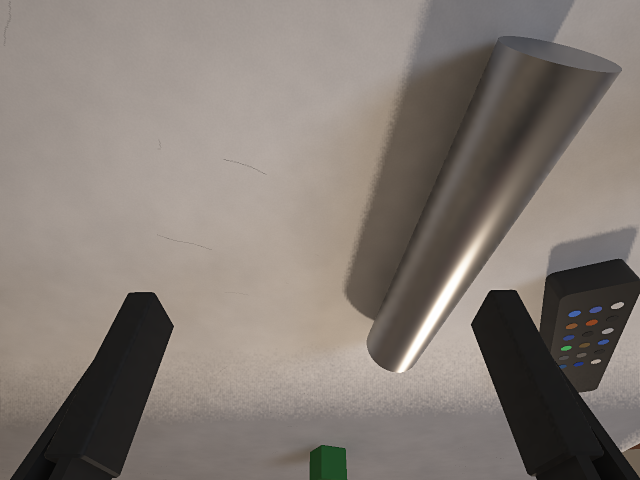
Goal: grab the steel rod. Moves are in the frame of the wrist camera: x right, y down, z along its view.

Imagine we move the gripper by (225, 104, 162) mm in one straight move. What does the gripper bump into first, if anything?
Nothing

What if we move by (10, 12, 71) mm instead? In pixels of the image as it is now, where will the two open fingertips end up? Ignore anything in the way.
(251, 303) and (431, 302)

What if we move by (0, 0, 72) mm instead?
(231, 280) and (410, 278)

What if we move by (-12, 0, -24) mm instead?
(63, 332) and (477, 330)

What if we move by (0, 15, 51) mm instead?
(218, 319) and (422, 318)
